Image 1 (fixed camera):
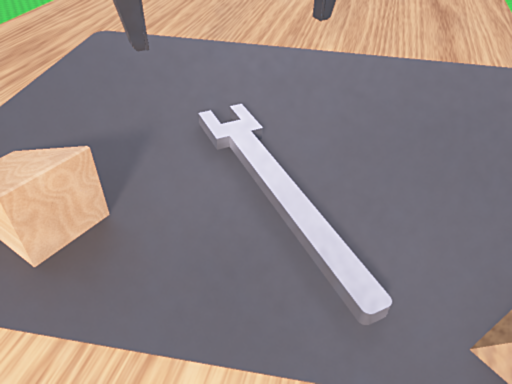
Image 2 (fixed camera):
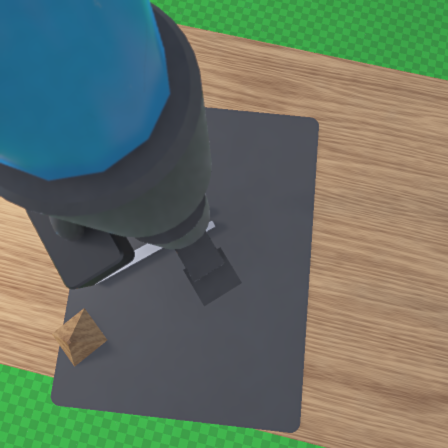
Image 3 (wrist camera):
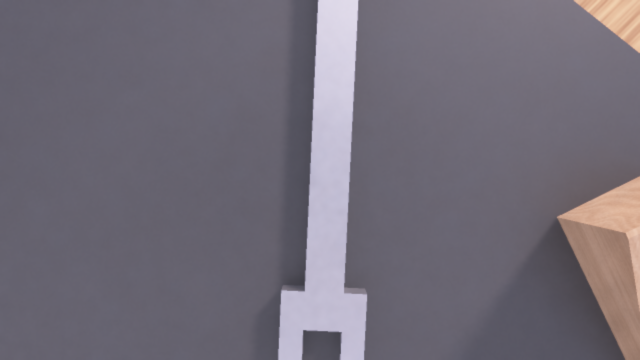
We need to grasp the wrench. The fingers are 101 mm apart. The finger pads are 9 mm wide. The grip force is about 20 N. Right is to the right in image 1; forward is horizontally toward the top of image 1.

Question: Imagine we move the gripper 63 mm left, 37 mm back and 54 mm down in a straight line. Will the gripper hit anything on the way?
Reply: Yes.
